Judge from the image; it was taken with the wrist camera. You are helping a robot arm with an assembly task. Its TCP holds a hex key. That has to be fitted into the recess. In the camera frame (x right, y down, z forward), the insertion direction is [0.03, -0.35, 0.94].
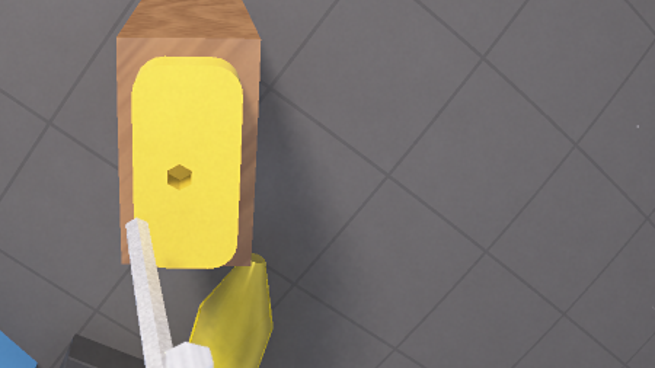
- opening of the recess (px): [179, 177]
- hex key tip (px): [136, 227]
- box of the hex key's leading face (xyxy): [126, 217, 147, 238]
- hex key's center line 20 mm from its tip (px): [147, 288]
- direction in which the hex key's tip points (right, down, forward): [-0.14, -0.41, 0.90]
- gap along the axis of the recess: 9.8 mm
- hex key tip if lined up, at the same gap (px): [177, 197]
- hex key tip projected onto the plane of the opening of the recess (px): [141, 206]

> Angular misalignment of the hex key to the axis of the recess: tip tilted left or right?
left

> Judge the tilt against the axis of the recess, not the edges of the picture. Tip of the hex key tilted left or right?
Left

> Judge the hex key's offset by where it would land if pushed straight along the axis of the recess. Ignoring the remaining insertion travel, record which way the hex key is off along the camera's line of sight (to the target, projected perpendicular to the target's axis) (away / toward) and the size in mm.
Away, 7.1 mm

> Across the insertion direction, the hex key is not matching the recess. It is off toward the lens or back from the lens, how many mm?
Back from the lens, 7.1 mm.

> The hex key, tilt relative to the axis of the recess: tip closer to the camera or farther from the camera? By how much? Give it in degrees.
2° closer

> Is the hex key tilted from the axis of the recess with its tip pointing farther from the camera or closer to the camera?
closer
